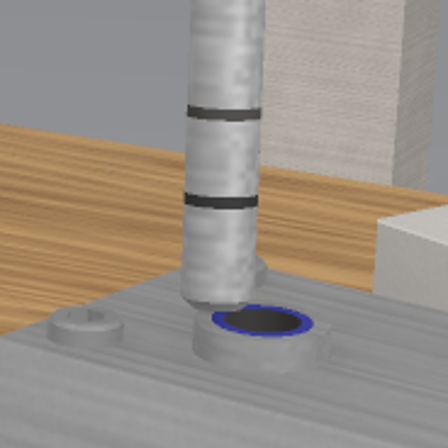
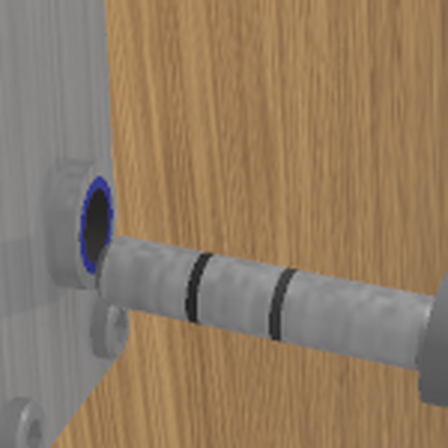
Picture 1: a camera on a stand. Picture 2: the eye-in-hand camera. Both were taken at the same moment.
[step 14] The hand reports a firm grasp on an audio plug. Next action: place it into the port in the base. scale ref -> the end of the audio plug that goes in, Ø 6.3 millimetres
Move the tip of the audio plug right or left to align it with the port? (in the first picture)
Right
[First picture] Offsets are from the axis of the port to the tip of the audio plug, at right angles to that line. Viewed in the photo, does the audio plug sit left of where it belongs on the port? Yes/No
Yes
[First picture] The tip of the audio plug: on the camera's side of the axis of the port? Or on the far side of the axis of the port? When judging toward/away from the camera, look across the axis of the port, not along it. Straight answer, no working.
Far side
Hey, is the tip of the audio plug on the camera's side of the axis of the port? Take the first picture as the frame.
No
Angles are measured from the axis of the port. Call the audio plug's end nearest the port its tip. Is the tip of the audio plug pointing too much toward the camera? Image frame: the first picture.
Yes
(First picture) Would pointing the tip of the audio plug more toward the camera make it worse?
Yes
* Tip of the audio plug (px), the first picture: (216, 307)
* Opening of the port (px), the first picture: (262, 320)
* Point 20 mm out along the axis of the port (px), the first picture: (277, 92)
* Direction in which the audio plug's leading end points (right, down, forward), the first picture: [-0.04, 0.99, 0.12]
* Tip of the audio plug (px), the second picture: (105, 268)
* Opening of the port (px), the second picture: (96, 225)
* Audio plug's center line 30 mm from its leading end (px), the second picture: (438, 336)
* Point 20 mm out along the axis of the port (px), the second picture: (320, 242)
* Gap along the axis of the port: 0 mm
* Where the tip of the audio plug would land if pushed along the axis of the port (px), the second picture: (100, 267)
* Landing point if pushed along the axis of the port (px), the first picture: (216, 311)
